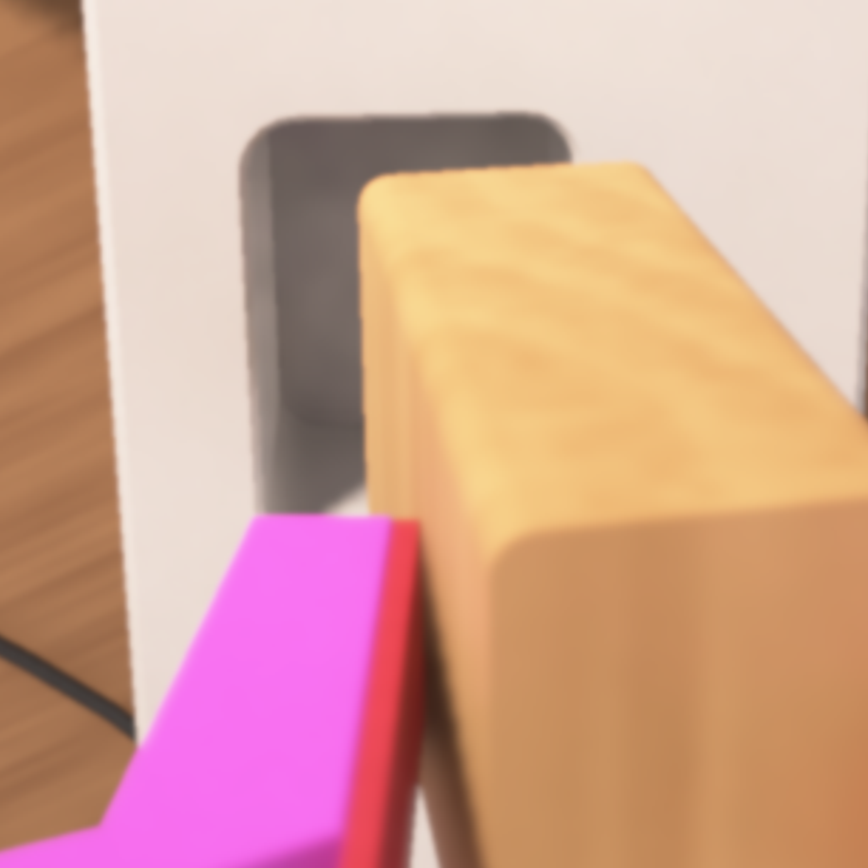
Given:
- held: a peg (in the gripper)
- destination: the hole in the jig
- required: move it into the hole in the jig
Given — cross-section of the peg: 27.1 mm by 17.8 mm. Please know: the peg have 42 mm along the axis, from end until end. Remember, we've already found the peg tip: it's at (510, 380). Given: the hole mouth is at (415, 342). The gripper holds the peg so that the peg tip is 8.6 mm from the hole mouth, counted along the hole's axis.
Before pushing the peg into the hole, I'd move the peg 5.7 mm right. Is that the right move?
No. That move goes the wrong way. Swing the peg's back end 7 deg left, pivoting on its tip. Move the peg 5.7 mm left. Then slide it straight in.
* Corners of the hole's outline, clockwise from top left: (243, 124), (575, 117), (572, 542), (264, 554)
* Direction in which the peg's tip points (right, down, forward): [-0.20, -0.28, 0.94]
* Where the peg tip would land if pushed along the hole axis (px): (501, 325)
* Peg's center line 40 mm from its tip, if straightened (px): (574, 800)
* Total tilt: 7 deg
